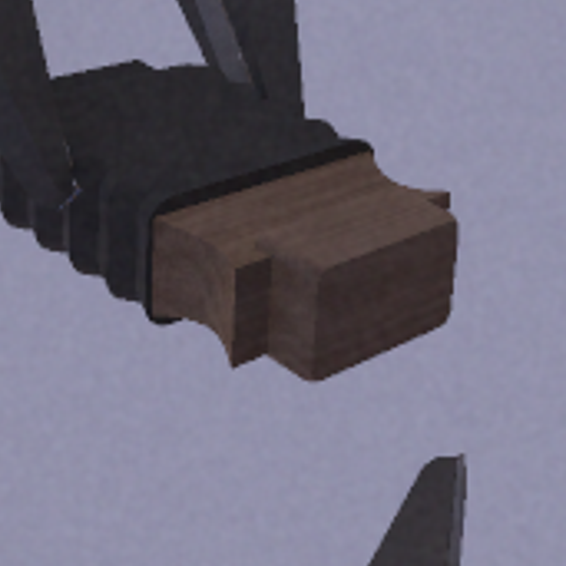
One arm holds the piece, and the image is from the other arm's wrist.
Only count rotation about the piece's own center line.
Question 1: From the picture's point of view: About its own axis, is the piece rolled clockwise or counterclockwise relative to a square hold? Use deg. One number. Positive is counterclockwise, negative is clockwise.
18
